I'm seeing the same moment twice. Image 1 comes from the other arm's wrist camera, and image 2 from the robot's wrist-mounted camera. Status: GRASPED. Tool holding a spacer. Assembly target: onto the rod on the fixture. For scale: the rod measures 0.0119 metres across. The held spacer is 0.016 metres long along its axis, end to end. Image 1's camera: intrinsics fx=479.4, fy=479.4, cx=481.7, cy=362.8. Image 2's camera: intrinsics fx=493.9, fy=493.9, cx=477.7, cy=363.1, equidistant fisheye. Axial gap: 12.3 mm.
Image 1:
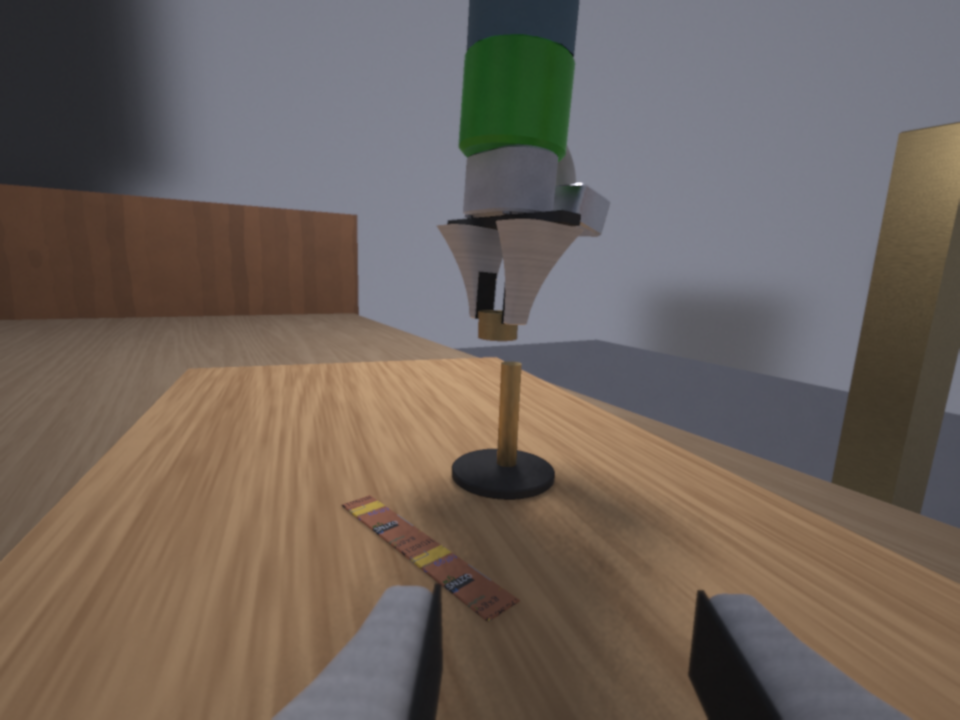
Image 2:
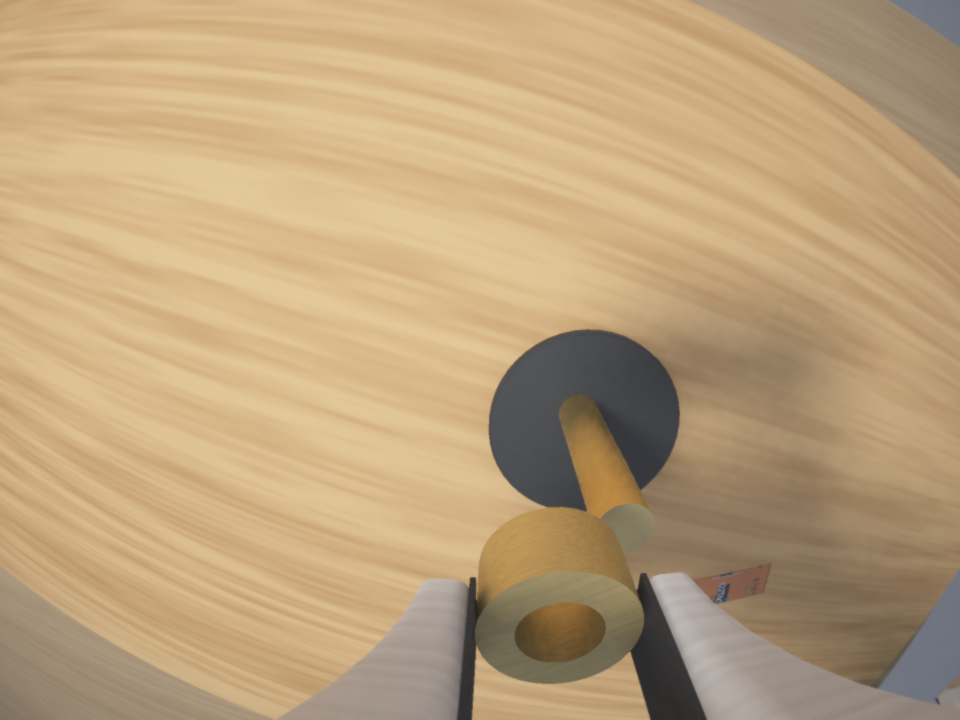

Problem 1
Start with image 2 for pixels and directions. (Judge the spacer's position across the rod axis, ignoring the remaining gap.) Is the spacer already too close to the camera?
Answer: Yes
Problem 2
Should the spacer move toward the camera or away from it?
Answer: away
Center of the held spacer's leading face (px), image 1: [497, 338]
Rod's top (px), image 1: [511, 363]
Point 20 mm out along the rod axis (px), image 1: [513, 328]
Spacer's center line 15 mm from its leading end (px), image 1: [498, 313]
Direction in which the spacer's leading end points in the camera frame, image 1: [-0.04, 0.98, 0.20]
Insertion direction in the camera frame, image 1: [-0.04, 0.98, 0.20]
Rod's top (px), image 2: [625, 529]
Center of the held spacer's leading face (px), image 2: [551, 565]
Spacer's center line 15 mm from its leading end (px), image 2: [559, 630]
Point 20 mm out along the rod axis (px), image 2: [651, 599]
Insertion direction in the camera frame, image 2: [0.04, -0.27, 0.96]
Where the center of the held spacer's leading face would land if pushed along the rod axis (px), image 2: [545, 524]
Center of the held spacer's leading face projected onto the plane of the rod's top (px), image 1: [496, 358]
